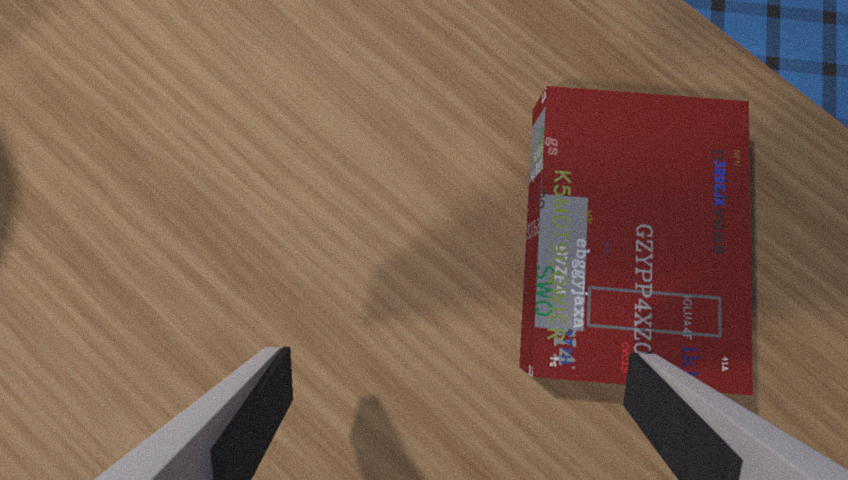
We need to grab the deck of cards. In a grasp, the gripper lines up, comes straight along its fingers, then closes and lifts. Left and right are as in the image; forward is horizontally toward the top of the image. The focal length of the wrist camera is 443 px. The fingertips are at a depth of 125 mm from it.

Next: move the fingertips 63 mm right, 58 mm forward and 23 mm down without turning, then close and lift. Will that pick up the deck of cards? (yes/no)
yes
